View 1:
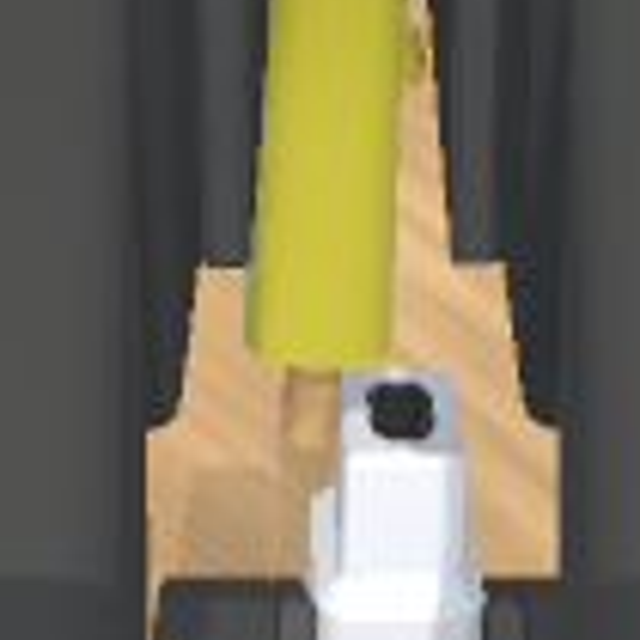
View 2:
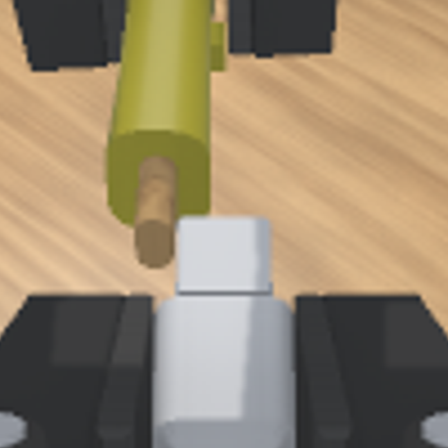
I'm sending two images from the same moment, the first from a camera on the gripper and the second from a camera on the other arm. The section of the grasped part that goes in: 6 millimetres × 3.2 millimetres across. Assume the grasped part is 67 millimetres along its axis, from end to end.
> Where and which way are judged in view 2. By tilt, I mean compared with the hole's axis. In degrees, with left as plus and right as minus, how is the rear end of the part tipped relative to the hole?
-2°
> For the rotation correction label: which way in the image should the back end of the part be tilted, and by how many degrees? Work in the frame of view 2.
Left, 2°
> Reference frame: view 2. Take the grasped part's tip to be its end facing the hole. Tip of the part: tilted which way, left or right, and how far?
2° to the left
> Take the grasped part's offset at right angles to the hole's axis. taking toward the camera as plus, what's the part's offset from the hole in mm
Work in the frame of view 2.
+1 mm
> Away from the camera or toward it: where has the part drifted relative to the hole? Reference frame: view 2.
Toward it
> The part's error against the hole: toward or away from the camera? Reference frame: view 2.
Toward
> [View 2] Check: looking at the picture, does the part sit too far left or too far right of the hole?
Too far left
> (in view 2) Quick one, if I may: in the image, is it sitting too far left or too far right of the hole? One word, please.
left
